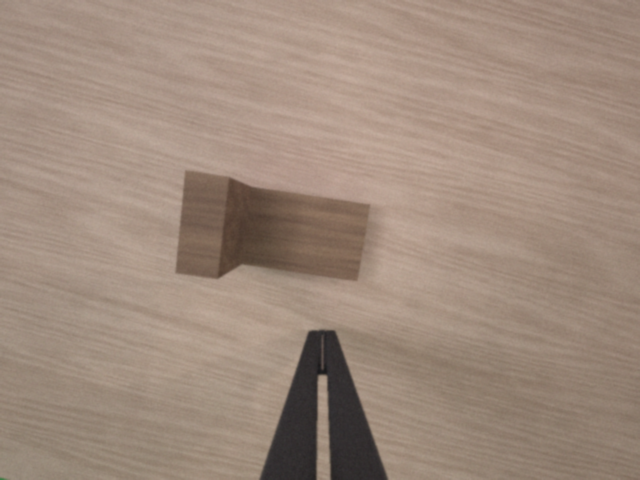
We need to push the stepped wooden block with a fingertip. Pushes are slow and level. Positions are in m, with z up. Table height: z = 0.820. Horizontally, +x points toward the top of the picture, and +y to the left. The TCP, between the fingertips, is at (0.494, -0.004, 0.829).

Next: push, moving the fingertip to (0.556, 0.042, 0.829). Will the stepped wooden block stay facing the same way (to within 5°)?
No
